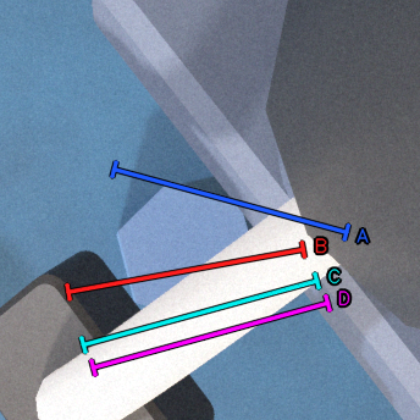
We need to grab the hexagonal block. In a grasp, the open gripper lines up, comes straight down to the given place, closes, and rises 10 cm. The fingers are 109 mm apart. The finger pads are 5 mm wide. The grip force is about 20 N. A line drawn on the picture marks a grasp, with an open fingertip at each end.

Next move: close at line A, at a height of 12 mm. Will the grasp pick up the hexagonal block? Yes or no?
No
